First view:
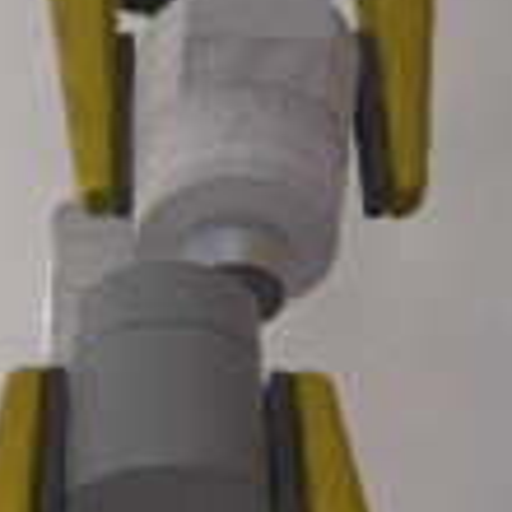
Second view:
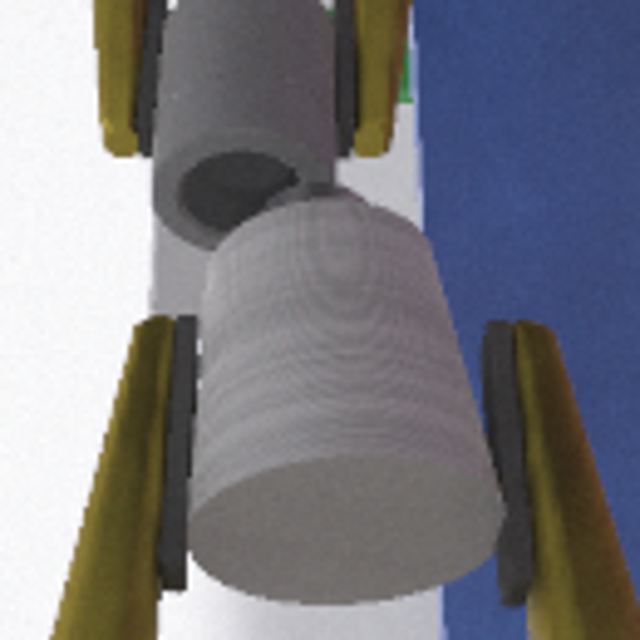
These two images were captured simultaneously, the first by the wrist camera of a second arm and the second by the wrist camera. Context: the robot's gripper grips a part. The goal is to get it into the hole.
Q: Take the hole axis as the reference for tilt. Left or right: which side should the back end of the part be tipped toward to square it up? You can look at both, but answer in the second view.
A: Left
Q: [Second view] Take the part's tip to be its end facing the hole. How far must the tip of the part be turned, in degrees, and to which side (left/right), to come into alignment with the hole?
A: 4 degrees, right
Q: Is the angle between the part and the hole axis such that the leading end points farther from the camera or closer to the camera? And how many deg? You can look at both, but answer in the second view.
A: 0°
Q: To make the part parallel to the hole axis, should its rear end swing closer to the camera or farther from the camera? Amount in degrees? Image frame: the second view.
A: 0°
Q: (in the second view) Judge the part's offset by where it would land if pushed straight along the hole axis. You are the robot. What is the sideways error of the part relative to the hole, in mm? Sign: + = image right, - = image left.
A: +7.3 mm
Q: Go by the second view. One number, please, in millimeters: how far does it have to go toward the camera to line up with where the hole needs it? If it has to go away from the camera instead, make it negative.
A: -1.5 mm
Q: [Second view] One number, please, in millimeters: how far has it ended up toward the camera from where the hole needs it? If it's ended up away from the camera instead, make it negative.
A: +1.5 mm
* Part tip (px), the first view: (232, 297)
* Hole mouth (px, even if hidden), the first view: (164, 319)
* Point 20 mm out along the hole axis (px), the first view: (163, 181)
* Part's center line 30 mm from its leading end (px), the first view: (242, 104)
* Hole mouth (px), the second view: (241, 198)
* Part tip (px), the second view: (313, 220)
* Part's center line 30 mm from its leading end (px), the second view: (338, 480)
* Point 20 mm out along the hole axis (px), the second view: (235, 355)
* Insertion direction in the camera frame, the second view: [0.09, -0.83, 0.55]
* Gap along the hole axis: 4.4 mm
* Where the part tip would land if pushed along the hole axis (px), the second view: (313, 188)
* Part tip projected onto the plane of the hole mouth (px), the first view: (234, 329)
